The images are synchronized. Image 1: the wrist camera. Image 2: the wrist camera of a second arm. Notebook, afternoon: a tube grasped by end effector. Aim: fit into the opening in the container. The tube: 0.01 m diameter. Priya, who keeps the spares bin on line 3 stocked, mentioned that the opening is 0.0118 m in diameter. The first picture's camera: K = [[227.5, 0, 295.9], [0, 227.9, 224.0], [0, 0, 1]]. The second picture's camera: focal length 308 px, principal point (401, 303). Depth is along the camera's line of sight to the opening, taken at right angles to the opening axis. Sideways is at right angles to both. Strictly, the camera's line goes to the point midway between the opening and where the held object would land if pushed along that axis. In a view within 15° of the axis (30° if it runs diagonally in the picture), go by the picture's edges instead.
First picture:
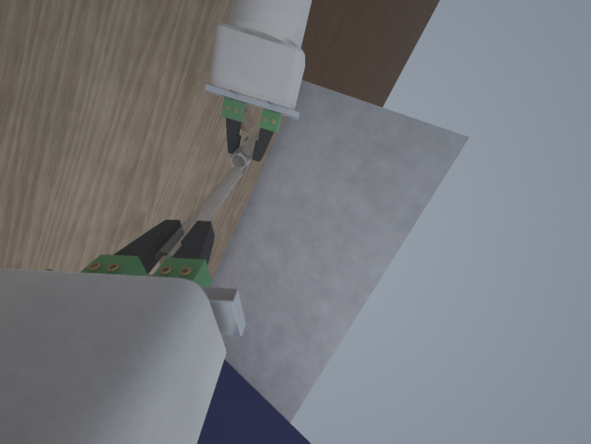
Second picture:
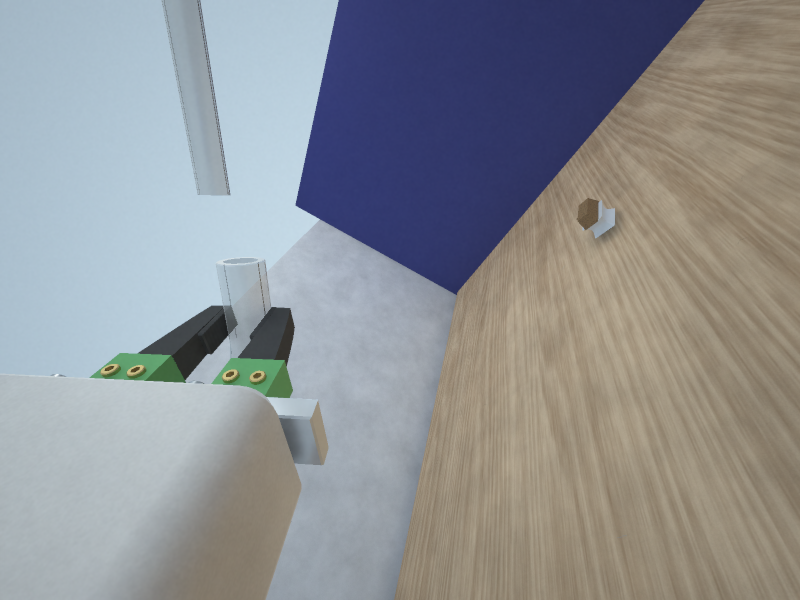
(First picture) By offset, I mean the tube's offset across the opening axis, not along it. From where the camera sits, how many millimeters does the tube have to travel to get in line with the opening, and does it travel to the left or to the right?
5.6 mm, to the left
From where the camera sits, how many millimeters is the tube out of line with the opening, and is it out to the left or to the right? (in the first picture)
5.6 mm, to the right
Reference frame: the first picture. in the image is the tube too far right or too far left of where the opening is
too far right
